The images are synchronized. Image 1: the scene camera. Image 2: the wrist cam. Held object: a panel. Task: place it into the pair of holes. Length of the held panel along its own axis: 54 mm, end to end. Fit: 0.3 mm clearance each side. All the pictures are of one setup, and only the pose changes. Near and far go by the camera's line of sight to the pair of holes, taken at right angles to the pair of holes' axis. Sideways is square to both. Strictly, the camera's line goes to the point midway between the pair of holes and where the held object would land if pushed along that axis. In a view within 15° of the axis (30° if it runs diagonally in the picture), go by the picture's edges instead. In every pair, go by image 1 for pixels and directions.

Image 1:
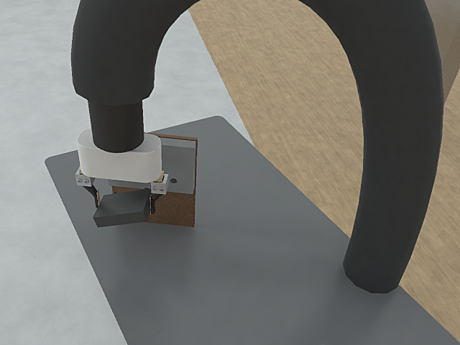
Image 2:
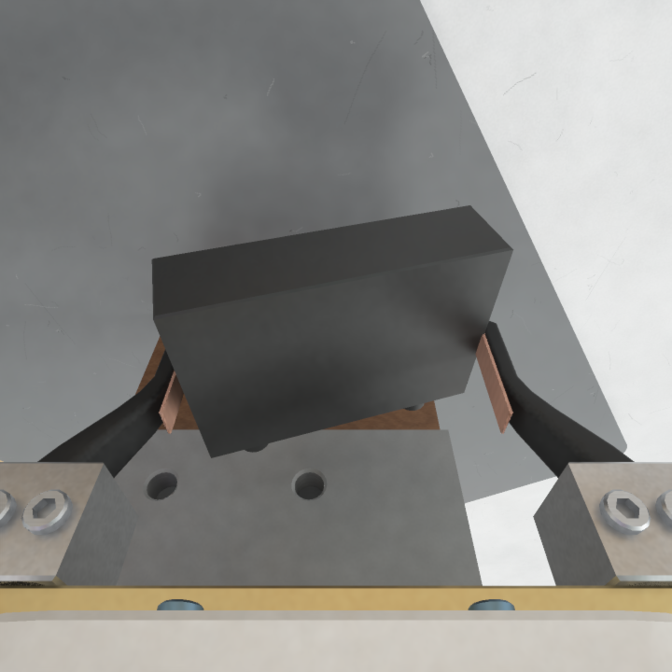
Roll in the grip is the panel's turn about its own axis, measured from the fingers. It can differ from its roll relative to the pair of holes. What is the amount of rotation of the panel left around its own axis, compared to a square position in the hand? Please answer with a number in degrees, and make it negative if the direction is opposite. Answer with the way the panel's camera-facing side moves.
16.6

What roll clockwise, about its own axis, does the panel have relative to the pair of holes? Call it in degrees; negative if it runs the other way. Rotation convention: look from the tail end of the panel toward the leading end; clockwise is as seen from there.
-16.6

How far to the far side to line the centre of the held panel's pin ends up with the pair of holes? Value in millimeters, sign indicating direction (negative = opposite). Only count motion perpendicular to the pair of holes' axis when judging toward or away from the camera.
-15

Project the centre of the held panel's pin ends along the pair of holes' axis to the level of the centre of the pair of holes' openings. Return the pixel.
(135, 180)

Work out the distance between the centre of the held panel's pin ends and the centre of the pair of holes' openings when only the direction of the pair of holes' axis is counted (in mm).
23

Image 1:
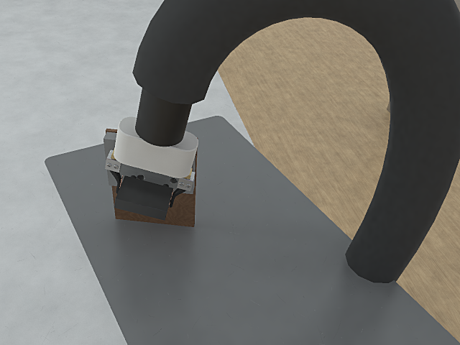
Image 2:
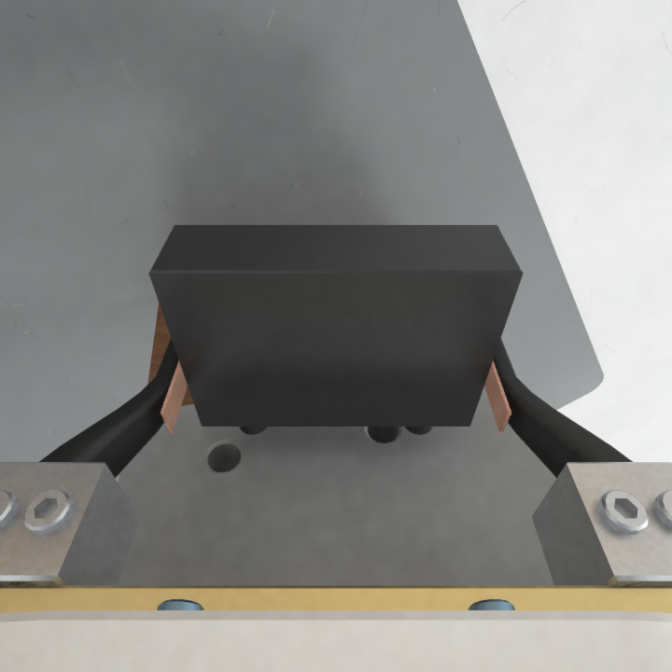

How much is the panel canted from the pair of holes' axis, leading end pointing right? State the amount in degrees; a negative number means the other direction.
0.0

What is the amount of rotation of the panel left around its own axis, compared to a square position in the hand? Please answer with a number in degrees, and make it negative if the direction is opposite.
0.0

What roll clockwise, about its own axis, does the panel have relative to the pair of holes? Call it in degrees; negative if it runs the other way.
11.6

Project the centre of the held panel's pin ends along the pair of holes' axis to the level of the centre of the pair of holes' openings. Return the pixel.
(150, 179)

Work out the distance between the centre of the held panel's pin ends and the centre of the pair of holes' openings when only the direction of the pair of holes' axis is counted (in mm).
5

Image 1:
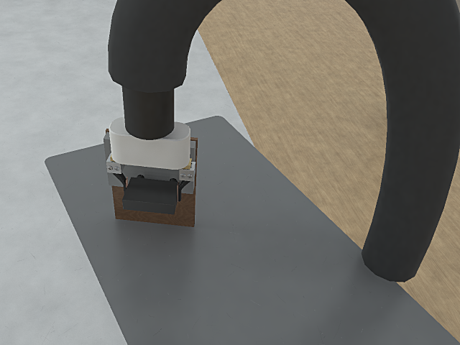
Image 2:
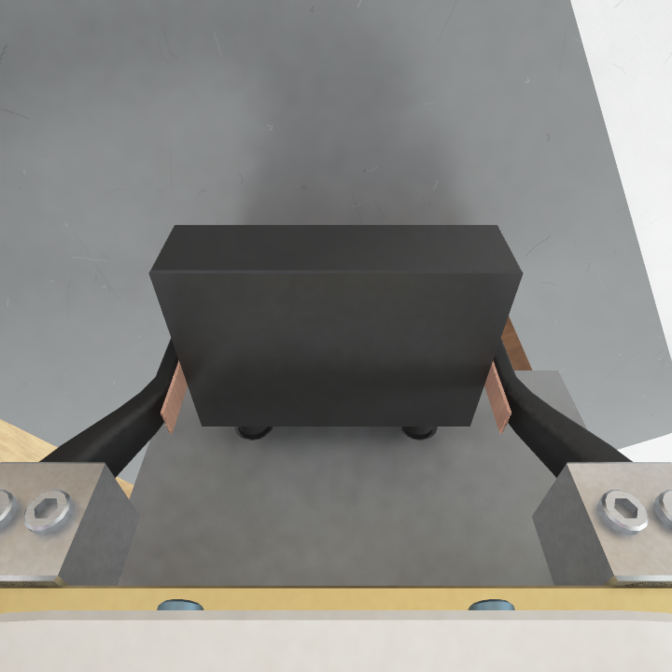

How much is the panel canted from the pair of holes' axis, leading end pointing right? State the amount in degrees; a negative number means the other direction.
0.0

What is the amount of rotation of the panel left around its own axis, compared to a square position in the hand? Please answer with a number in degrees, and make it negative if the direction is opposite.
0.0

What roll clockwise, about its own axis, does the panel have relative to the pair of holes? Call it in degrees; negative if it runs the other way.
0.0

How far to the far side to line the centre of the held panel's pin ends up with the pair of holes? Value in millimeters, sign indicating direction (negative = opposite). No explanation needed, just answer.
0

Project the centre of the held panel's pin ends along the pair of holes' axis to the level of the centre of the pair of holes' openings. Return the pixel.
(157, 179)

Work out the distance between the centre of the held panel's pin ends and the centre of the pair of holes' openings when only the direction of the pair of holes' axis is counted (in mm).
0

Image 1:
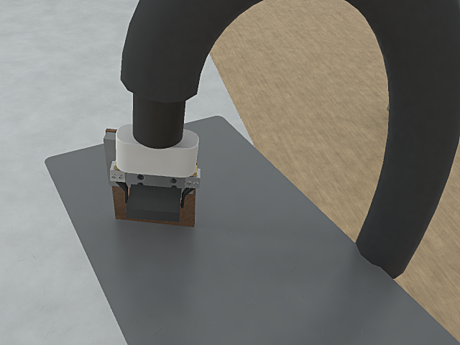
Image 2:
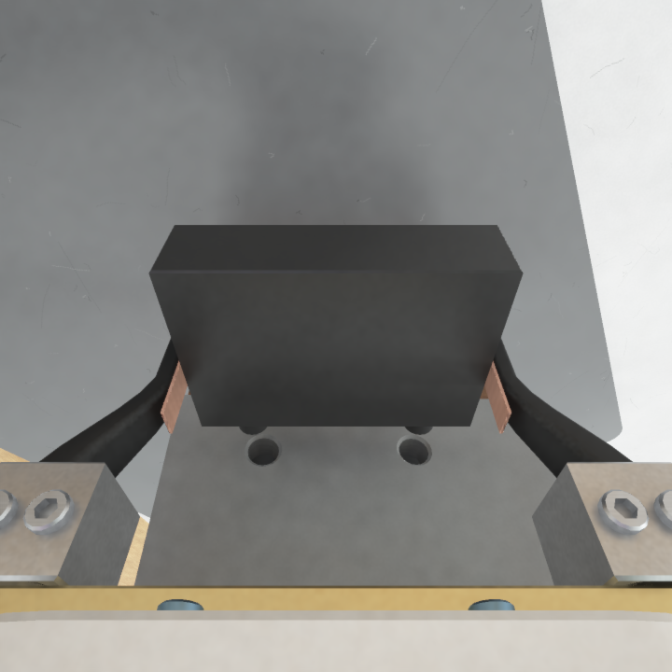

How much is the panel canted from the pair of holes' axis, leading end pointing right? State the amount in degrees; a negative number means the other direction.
-5.8

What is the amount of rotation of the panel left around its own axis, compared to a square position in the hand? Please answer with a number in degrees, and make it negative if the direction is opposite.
0.0

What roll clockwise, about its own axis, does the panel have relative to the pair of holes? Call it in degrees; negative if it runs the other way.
3.6

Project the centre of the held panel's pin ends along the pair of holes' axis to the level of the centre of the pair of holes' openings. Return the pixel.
(159, 179)

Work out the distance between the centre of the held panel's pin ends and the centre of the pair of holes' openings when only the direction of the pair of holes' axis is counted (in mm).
13

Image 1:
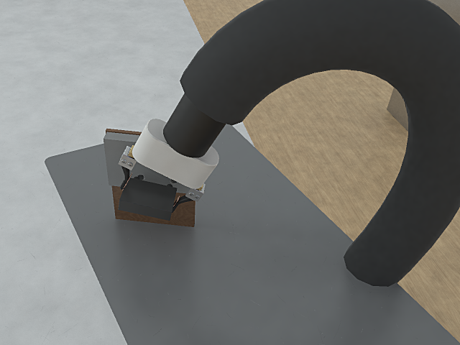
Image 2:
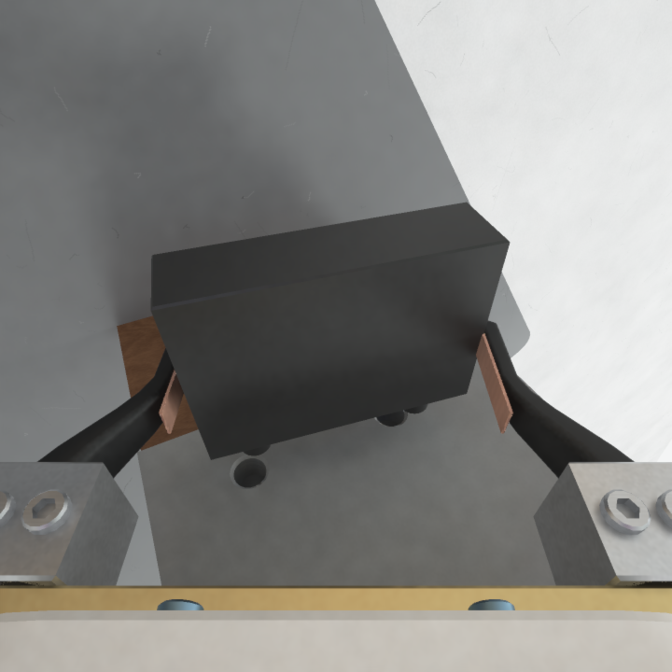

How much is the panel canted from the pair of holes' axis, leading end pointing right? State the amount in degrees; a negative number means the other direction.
-1.0

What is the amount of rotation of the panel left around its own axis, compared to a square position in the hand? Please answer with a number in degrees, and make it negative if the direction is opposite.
16.4

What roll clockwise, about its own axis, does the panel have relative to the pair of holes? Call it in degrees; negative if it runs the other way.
9.6

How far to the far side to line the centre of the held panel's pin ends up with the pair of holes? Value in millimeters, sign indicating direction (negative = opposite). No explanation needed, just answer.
1

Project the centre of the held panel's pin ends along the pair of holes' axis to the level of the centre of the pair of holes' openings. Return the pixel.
(154, 178)

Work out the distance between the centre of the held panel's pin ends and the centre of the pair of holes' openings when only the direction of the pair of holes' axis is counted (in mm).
9

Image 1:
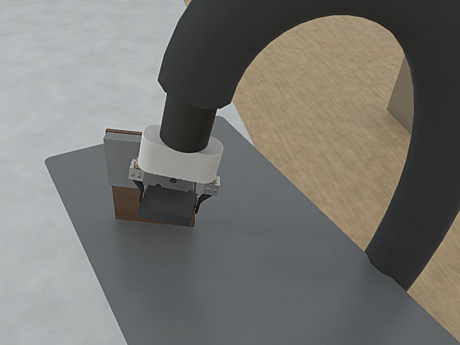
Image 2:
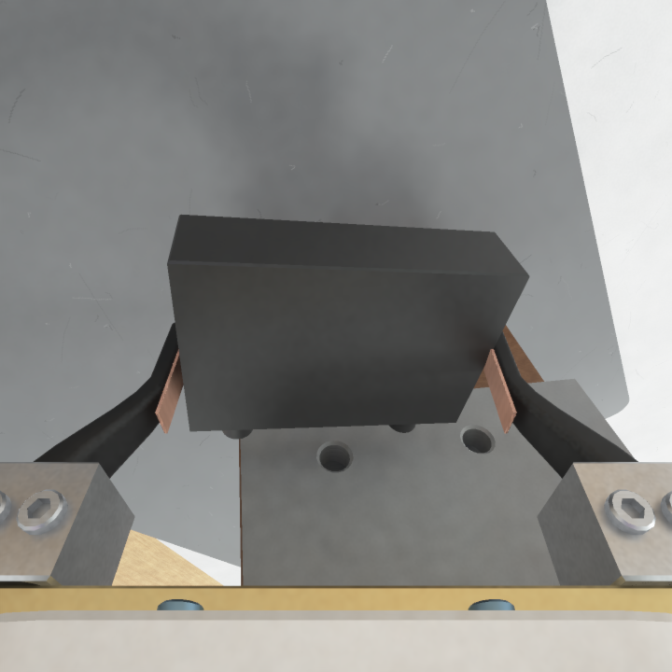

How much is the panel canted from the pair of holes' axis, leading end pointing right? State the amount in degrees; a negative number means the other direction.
4.3

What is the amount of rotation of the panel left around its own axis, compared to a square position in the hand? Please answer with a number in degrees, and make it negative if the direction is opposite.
8.0

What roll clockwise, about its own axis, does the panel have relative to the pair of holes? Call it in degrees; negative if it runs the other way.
1.9

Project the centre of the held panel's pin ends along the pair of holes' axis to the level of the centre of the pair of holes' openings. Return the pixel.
(176, 182)

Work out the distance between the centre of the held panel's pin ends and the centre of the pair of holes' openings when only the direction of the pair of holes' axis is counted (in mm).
14
